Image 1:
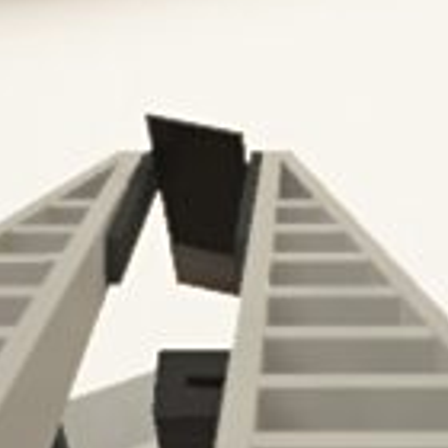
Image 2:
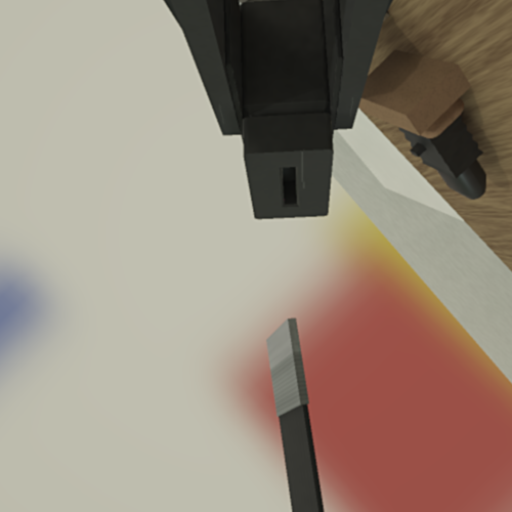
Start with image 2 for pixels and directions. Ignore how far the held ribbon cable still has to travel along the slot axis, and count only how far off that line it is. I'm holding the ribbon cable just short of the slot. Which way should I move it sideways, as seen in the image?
Right.

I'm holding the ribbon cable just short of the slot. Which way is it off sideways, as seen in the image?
Left.

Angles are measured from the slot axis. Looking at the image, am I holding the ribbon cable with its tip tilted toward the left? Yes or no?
Yes

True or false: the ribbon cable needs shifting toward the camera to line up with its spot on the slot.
True

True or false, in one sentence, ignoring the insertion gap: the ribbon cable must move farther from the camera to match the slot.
False, it must not move farther from the camera.

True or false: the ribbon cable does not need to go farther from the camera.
True
